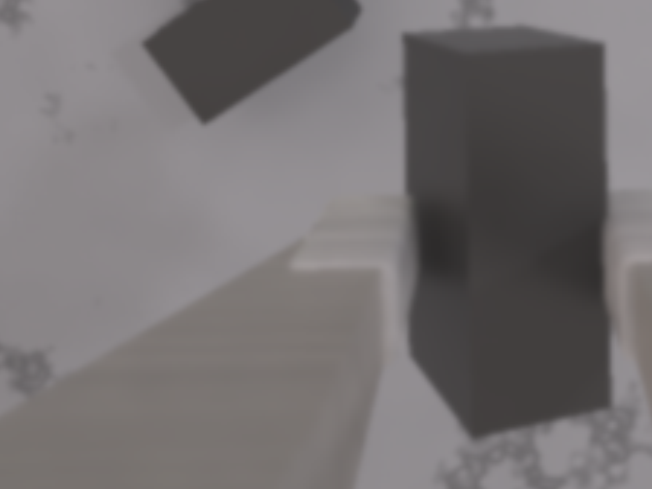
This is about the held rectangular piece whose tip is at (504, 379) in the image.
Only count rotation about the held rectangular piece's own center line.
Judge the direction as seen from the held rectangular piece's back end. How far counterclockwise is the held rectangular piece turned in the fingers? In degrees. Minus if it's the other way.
22

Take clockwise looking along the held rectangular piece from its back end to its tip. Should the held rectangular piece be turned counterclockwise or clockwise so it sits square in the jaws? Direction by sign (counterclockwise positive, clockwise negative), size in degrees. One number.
-22

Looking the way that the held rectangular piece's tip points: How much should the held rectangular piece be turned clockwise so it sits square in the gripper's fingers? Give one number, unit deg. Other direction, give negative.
22
